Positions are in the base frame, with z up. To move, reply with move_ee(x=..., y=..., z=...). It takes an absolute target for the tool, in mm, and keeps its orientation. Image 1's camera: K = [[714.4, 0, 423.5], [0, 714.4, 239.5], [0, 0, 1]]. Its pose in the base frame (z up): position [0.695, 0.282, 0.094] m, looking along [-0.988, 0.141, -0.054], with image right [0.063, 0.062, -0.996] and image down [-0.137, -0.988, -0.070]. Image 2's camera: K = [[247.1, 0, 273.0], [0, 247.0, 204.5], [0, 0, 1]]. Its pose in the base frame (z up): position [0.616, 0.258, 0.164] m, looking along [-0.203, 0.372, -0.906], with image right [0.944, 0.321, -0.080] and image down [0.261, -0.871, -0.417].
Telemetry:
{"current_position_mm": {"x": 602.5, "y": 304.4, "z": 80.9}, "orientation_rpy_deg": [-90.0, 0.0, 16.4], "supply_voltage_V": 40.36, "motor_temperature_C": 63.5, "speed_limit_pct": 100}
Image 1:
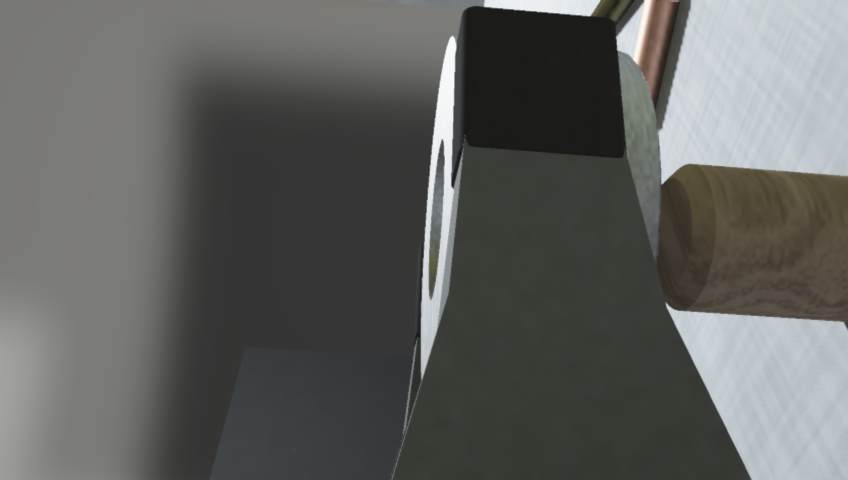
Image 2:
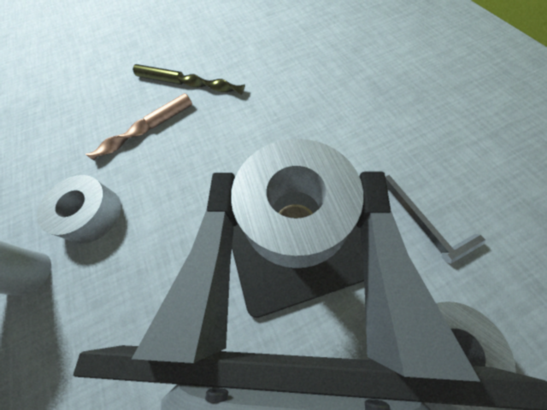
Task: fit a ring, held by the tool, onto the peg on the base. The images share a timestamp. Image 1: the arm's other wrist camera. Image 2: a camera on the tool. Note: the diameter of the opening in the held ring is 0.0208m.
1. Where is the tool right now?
{"x": 602.5, "y": 304.4, "z": 80.9}
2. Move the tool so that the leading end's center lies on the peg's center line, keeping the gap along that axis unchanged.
move_ee(x=602.5, y=304.4, z=80.9)
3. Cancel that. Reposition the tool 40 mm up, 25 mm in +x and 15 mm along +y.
move_ee(x=627.5, y=319.4, z=120.9)
